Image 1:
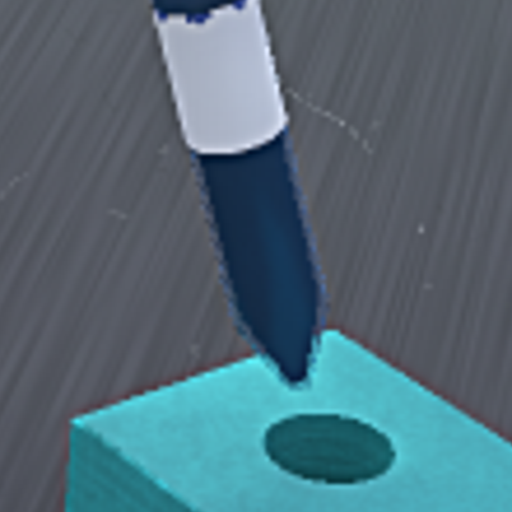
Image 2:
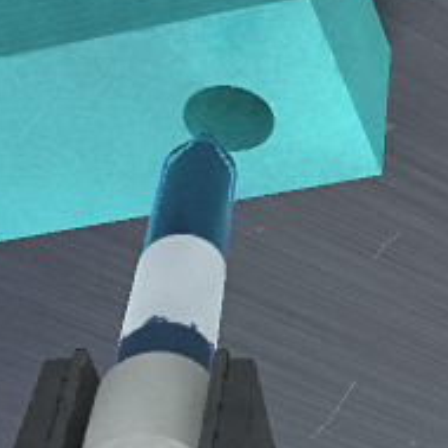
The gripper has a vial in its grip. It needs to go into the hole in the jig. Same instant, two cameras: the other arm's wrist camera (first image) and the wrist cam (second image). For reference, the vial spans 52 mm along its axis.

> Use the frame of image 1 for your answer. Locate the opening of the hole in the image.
[328, 447]
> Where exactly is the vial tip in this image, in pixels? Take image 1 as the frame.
[298, 385]
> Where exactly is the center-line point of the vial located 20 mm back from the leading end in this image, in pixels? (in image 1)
[250, 186]
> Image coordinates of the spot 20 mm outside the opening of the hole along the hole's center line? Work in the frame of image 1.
[352, 249]
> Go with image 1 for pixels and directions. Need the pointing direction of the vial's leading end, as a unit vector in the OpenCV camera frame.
[0.24, 0.87, 0.44]
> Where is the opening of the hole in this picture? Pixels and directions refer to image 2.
[228, 119]
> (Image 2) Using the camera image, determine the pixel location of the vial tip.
[205, 140]
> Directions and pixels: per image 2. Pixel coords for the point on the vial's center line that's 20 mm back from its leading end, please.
[187, 238]
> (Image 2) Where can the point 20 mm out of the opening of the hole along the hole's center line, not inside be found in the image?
[199, 246]
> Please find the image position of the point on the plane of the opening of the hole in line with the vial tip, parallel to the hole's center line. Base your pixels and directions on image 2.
[216, 94]
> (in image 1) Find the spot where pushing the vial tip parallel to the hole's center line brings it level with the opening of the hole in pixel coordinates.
[290, 461]
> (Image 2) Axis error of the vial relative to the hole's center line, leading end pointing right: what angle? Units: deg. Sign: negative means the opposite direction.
-2.0
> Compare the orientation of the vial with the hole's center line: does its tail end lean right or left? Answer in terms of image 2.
Right
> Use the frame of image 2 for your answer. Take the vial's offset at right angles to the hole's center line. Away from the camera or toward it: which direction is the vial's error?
Toward the camera.
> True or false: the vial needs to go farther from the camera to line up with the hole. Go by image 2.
True
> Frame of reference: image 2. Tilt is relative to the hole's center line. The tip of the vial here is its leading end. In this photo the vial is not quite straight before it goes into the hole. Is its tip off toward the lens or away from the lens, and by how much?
Away from the lens, 17.3°
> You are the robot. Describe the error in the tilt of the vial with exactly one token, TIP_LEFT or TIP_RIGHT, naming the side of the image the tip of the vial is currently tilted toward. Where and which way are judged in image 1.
TIP_RIGHT
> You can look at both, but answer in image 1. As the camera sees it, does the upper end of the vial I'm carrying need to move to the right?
Yes
